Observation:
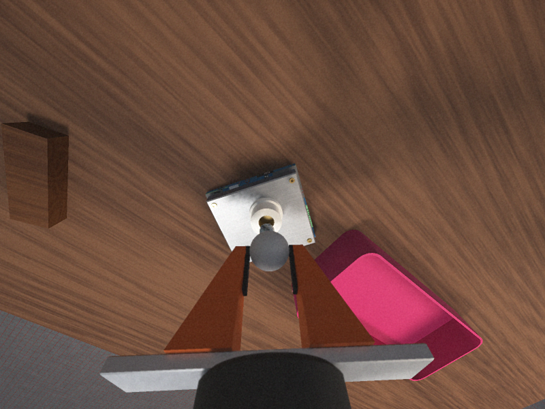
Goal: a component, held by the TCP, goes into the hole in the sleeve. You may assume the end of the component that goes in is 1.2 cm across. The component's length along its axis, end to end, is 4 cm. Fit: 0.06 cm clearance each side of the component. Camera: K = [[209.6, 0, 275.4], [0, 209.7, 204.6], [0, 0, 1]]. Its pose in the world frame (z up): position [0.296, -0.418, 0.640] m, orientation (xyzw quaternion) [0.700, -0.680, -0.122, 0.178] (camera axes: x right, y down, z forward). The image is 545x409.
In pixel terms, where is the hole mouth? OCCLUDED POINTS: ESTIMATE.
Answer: (266, 222)
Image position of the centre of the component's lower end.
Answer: (266, 229)
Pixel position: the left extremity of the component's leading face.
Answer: (259, 230)
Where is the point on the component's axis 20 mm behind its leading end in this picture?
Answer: (268, 244)
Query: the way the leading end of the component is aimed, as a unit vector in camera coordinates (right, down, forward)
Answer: [-0.11, -0.40, 0.91]
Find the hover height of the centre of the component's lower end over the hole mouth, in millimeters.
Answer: 11.0
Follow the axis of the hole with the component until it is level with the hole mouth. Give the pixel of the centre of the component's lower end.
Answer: (266, 222)
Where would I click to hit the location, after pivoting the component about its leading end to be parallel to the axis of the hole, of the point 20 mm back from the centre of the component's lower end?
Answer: (267, 244)
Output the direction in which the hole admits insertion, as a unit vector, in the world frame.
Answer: [0.00, 0.00, -1.00]
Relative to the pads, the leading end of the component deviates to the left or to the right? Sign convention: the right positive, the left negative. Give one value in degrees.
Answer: -3.9
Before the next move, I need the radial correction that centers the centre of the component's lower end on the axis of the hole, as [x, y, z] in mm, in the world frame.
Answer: [0.2, -0.1, 0.0]
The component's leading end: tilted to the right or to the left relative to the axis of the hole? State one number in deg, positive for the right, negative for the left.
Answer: -2.0
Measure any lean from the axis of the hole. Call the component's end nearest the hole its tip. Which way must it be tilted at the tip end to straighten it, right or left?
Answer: right
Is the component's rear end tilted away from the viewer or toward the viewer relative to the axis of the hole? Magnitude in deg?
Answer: 1.1° toward
